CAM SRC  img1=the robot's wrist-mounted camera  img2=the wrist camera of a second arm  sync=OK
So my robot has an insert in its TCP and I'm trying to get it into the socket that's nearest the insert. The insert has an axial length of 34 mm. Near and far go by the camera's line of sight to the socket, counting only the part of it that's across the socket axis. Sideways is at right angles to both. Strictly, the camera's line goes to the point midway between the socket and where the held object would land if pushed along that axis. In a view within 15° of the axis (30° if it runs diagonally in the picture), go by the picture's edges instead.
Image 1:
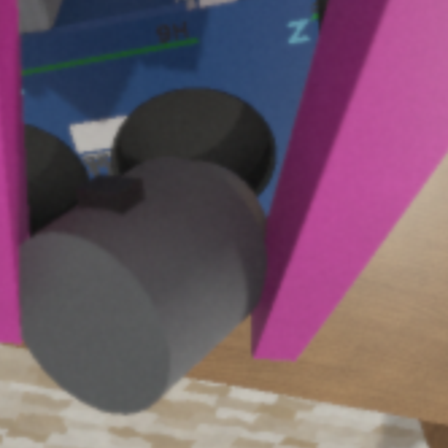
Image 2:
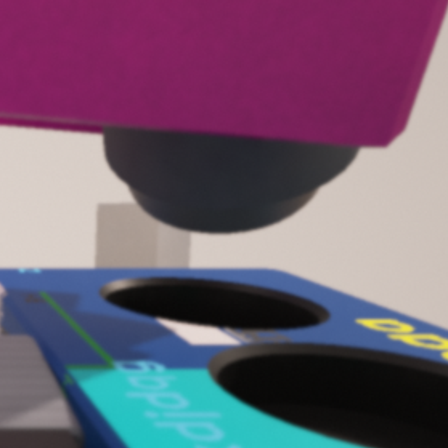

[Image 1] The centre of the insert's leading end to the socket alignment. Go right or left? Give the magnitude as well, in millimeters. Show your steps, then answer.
Leading end at (210, 228), socket at (192, 161)
Gap along the axis ≈ 16.5 mm
Pushed straight in, it lands at (211, 162)
Its miss has a component of 18.7 px right
Scale that way ≈ 5.75 px/mm
Offset = 18.7 / 5.75 = 3.3 mm
So: 3.3 mm left
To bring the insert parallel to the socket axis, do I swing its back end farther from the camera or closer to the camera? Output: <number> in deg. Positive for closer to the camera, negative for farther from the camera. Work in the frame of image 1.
-13
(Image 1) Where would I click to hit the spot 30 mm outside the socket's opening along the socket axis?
(188, 286)
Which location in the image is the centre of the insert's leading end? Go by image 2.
(219, 179)
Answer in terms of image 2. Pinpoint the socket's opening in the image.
(206, 299)
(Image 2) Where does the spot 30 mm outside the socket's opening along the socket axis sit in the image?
(239, 73)
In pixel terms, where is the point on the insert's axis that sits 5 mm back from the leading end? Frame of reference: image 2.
(222, 148)
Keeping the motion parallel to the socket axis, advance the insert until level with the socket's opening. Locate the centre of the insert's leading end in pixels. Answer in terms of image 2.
(202, 294)
